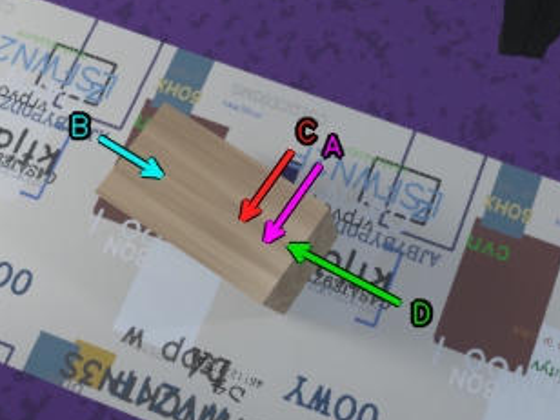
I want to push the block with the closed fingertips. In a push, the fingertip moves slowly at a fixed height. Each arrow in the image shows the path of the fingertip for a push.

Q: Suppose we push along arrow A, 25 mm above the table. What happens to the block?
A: It slides, and turns clockwise by about 25° (seen from above).

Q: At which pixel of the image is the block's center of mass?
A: (229, 216)

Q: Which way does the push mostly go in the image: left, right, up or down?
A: down

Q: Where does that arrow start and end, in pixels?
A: From (319, 166) to (267, 239)
